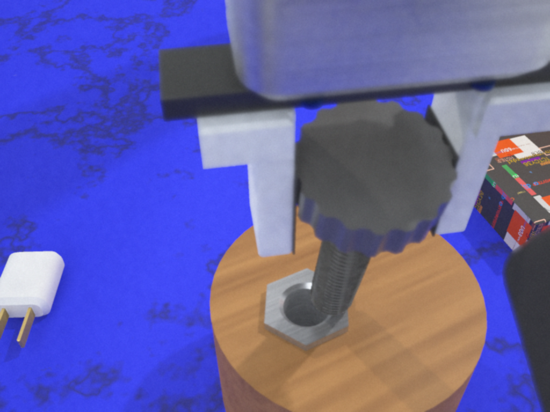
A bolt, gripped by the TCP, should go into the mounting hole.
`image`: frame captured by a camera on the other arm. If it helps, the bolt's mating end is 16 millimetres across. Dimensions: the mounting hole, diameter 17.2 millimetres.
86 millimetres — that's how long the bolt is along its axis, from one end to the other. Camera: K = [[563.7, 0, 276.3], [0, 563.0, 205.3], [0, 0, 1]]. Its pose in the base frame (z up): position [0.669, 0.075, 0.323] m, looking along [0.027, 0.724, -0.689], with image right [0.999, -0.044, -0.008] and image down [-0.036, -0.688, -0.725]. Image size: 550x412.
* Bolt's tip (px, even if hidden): [331, 295]
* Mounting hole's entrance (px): [306, 304]
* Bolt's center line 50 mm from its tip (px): [351, 232]
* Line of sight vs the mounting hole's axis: 37 degrees
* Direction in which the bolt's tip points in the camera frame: [-0.03, 0.50, 0.86]
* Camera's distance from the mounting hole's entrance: 21.0 cm
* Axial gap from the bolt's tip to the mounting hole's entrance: 3.6 mm
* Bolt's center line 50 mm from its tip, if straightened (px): [341, 193]
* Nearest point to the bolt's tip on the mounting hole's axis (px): [306, 298]
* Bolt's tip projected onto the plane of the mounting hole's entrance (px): [330, 301]
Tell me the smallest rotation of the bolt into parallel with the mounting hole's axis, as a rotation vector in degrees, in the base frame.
[-16, -2, 0]
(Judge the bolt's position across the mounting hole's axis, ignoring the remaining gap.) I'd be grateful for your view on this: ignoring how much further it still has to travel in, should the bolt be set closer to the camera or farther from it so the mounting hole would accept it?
closer
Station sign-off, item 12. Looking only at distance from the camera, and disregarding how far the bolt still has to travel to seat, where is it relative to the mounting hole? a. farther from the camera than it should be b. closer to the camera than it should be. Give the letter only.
a
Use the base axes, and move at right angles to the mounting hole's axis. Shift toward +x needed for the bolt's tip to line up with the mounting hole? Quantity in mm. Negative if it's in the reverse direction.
-9.0
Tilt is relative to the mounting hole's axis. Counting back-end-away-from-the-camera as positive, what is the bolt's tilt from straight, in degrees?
-16 degrees
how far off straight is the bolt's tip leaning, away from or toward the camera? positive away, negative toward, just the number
+16°
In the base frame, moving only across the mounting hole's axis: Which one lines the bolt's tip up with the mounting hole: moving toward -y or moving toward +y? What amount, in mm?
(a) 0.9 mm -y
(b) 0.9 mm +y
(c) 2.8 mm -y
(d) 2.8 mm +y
a
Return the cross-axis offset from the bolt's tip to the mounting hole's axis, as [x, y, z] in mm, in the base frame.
[-9.0, -0.9, 0.0]
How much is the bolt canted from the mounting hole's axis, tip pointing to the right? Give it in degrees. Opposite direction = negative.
-4
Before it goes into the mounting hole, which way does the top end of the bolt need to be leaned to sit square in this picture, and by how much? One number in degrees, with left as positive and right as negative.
4°
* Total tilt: 17 degrees
